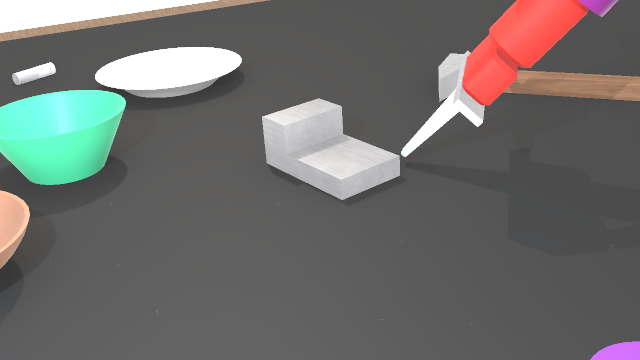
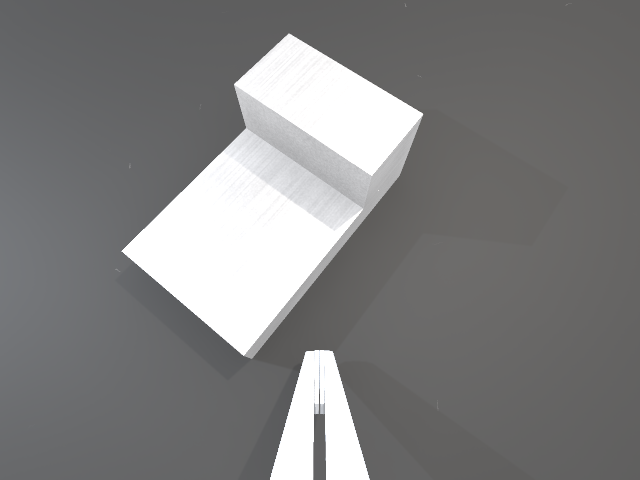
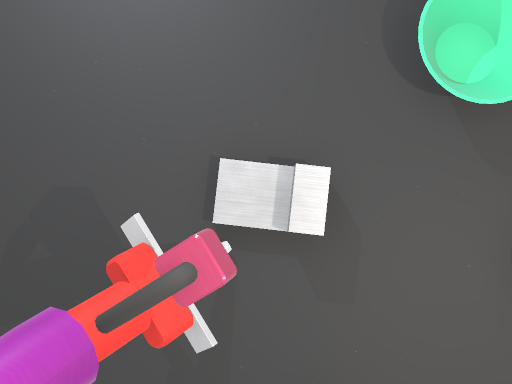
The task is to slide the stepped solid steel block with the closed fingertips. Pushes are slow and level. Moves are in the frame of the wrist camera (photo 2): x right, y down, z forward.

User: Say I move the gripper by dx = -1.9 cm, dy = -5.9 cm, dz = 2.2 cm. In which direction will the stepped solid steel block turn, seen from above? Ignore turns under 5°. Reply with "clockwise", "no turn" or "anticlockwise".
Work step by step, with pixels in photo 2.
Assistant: The push goes from [319, 355] to [273, 194].
In photo 2, it goes mostly up.
The center of mass is at [289, 183]. Projected to the push's height, it's at [291, 191].
The push's line passes left of the center of mass.
Pushing up, left of the center of mass, turns it clockwise.
Answer: clockwise
